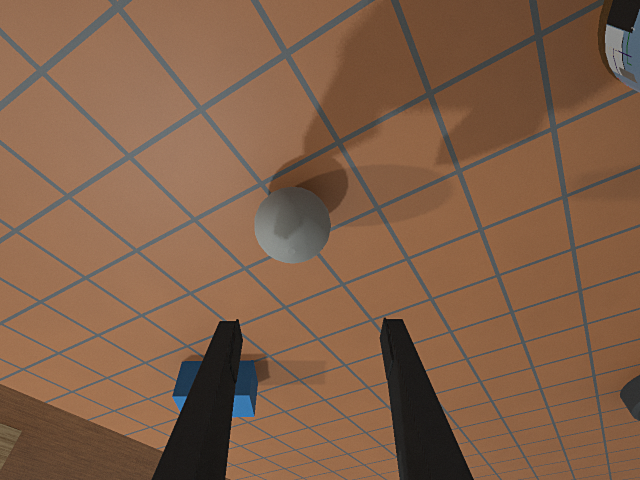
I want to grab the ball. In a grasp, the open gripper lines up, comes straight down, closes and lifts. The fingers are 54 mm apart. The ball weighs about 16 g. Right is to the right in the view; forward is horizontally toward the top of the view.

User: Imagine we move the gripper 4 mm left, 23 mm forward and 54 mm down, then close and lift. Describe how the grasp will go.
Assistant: A finger catches its edge, and pushes it aside.

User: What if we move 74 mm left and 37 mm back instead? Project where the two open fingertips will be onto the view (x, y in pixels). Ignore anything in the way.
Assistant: [86, 381] and [208, 379]

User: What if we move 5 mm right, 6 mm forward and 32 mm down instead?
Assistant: [261, 258] and [384, 257]
